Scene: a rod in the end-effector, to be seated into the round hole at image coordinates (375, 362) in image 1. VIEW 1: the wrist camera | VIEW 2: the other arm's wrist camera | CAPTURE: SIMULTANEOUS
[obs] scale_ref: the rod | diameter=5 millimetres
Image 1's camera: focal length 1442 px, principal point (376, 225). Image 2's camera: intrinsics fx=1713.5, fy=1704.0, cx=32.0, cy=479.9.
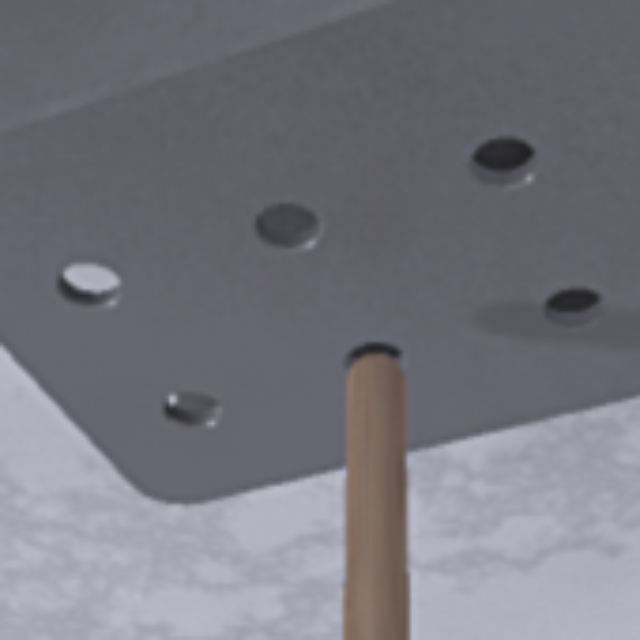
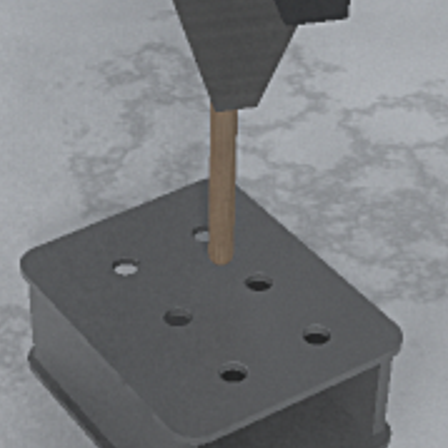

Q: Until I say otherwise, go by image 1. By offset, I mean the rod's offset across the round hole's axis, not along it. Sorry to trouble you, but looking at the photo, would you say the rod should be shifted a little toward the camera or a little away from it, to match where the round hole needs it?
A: away
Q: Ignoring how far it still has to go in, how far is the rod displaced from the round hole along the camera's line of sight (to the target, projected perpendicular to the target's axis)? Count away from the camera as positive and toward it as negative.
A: -8 mm
